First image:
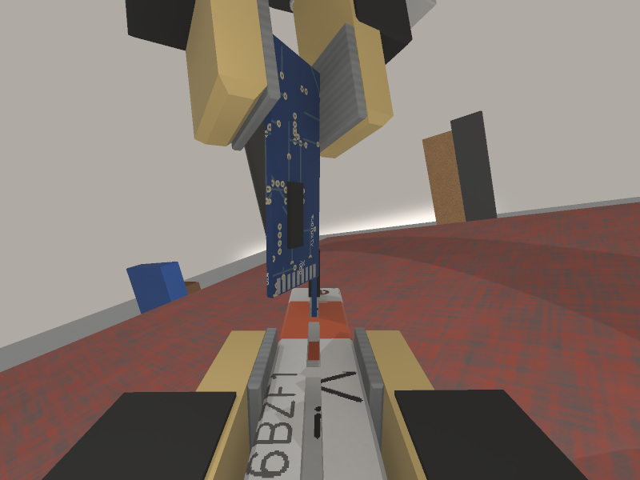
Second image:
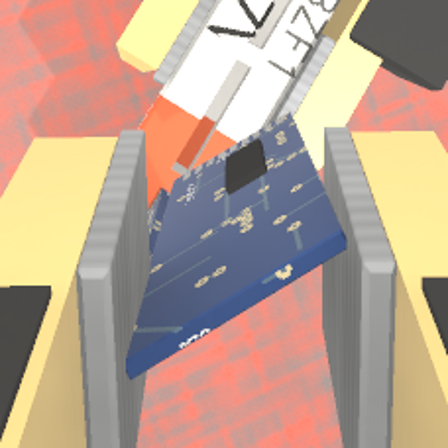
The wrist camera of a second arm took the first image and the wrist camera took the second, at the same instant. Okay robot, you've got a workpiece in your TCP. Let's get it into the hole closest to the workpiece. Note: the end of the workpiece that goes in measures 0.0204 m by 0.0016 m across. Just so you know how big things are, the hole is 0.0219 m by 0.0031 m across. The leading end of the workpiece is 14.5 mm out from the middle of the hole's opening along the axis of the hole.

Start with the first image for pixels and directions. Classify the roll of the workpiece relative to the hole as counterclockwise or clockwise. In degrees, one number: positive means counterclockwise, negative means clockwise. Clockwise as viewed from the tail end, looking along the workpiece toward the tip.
-29

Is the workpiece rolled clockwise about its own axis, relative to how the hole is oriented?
Yes

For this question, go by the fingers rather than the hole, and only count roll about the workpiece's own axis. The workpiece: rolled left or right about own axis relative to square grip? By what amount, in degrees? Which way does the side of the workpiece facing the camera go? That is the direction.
Right, 29°

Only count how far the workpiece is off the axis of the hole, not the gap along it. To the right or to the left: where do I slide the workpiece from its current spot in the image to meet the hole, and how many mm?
To the right, 4.3 mm

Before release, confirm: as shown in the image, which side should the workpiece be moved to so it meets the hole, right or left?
Right

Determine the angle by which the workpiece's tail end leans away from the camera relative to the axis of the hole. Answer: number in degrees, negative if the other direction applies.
1

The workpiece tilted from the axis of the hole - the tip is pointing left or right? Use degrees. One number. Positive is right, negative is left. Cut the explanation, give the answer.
-1
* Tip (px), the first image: [296, 285]
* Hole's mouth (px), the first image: [313, 341]
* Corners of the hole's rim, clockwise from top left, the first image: [308, 322], [319, 322], [320, 367], [306, 367]
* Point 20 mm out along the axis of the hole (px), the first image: [313, 263]
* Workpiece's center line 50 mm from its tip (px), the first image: [296, 65]
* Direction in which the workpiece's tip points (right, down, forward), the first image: [-0.01, 0.99, 0.14]
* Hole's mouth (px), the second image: [212, 117]
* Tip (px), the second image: [234, 150]
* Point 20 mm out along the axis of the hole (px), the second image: [210, 142]
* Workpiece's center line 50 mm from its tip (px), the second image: [236, 294]
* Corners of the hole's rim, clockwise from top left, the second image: [237, 58], [252, 67], [186, 178], [171, 168]
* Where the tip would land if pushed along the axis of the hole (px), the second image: [233, 131]
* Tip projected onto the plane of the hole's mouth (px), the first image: [296, 341]
